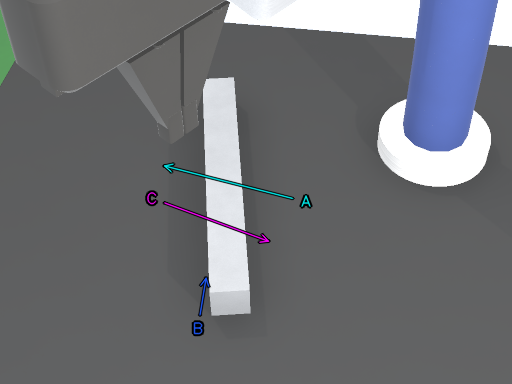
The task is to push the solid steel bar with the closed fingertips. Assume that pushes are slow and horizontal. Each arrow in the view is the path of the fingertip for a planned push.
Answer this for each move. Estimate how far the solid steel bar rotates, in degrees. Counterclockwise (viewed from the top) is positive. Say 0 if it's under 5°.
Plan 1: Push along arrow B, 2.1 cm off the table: 0
